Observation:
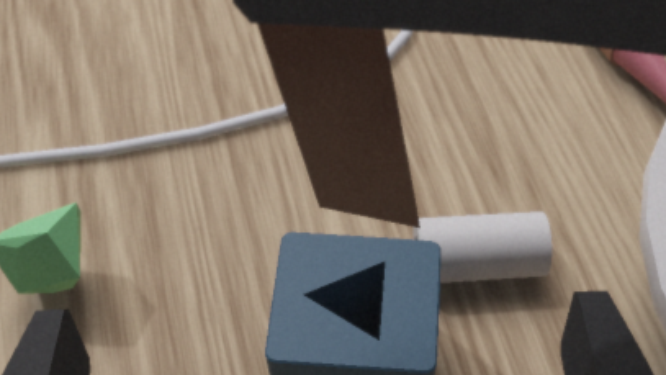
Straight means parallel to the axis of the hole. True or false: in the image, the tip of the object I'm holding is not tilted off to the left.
True

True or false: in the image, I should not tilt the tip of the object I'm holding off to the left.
False

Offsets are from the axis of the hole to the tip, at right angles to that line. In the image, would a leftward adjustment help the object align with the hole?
Yes

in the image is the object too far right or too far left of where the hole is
too far right

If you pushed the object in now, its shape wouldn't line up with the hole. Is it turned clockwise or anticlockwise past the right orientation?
It's turned anticlockwise past it.
